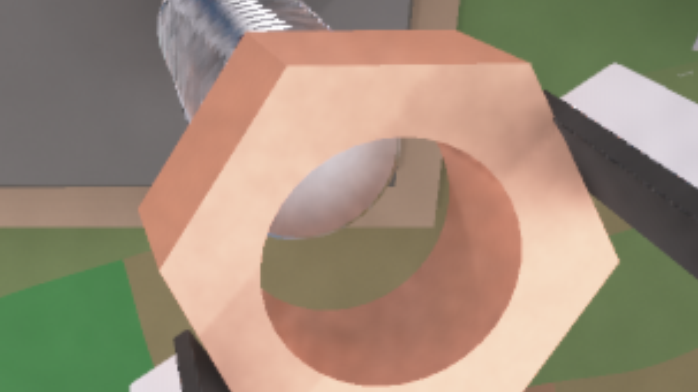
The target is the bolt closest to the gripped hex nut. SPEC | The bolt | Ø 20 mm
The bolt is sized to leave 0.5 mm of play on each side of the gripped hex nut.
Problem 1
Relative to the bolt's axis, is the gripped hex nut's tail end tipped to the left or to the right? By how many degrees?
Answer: 2.9° right

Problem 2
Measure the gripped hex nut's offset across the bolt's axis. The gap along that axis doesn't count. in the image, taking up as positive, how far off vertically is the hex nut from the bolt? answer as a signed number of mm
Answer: -3.3 mm

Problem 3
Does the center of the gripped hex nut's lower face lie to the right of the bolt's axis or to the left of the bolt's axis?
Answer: Right

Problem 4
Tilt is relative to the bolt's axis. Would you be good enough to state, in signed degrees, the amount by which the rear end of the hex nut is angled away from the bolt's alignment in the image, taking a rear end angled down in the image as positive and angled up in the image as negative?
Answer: -2.1°

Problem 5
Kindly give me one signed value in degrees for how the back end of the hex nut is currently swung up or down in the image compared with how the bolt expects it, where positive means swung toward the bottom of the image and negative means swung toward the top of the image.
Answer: -2.1°

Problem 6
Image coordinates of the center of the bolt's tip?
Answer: (303, 149)

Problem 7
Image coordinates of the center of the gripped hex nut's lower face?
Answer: (336, 204)

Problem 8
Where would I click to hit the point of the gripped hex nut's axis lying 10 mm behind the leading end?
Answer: (366, 238)

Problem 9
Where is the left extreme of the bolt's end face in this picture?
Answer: (209, 149)

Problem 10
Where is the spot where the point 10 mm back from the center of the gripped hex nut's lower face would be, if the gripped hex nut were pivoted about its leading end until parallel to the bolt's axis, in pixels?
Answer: (360, 242)

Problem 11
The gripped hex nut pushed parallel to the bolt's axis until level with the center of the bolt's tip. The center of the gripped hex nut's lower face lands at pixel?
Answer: (322, 181)
